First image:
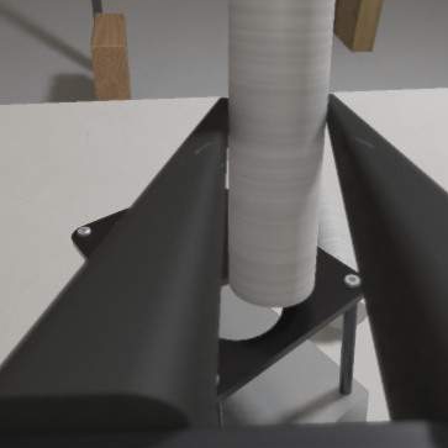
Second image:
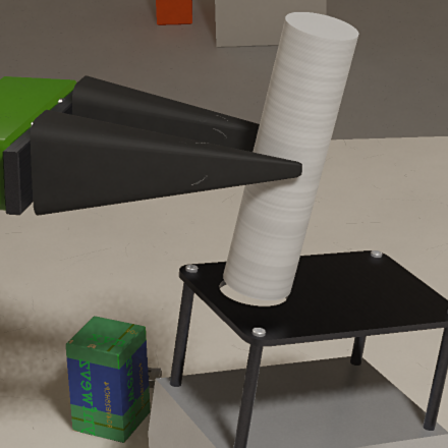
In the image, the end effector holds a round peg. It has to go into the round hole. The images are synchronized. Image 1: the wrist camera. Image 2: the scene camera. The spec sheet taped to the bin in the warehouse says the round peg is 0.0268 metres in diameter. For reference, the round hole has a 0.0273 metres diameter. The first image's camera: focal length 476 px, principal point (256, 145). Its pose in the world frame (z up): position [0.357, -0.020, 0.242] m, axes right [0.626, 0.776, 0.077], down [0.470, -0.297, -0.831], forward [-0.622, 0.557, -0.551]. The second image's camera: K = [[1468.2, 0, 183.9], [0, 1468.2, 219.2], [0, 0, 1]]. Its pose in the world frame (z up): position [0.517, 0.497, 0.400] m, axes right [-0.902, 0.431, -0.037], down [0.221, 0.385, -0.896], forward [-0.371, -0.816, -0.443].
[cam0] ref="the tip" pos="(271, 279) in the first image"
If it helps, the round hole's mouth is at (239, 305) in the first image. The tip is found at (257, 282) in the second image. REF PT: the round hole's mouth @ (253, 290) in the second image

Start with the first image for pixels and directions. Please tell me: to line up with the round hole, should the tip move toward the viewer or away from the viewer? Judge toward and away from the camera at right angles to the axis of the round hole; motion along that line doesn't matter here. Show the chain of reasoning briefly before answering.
The first image: tip at (271, 279), round hole at (239, 305)
The second image: tip at (257, 282), round hole at (253, 290)
Let g be the gap along the axis, d the offset away from the first image's camera, and s the offset to the right in the first image
s ≈ 10.5 mm
In the first image it looks 6.9 mm out along the axis: 0.72 g + 0.69 d - 0.03 s = 6.9
In the second image it looks 0.8 mm across the axis (right is positive): 1.0 d - 0.09 s = 0.8
Solving: g = 8.3 mm, d = 1.7 mm
Answer: Toward

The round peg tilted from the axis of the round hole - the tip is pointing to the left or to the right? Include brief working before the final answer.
Tip at (271, 279)
50 mm back along its center line: (276, 128)
If it were straight, that would be at (266, 134)
The difference has a component of 10.9 px to the right
At about 3.66 px/mm, that's 10.9 / 3.66 = 3.0 mm
Its rear end leans asin(3.0 / 50) = 3° that way, so its tip points to the left
Answer: Left

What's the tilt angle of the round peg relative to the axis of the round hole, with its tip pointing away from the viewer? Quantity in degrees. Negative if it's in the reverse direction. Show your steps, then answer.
If it were straight, the round peg would be seen about 49° from end-on
It's seen about 54° from end-on
Its rear end leans 54 - 49 = 5° away from the viewer, so its tip points toward the viewer
Answer: -5
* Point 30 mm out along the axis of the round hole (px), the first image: (233, 227)
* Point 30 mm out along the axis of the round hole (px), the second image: (264, 220)
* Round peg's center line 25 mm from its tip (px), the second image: (271, 225)
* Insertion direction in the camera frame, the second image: [-0.13, 0.92, 0.37]
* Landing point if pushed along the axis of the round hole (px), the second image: (254, 302)
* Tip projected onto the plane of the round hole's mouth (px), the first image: (271, 299)

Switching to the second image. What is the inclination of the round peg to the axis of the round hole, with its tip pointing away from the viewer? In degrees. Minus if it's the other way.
4
